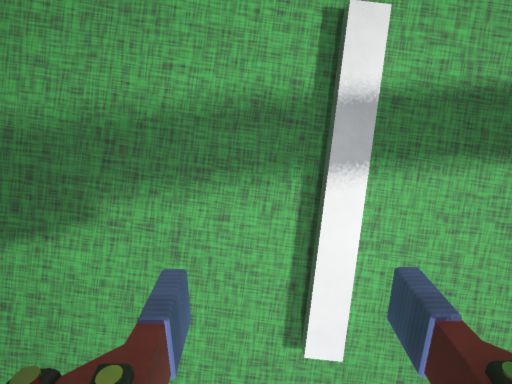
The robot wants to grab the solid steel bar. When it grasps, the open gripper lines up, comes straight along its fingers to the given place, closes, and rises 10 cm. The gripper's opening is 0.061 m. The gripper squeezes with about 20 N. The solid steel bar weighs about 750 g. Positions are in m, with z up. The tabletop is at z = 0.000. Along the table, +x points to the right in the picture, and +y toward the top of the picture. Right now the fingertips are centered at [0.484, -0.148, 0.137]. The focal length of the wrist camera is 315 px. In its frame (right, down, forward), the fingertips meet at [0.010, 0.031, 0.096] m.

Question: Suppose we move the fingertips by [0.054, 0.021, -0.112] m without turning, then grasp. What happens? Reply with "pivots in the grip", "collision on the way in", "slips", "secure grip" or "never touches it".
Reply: never touches it

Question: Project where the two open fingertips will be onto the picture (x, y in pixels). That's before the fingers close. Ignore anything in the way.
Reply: [308, 195] and [401, 195]
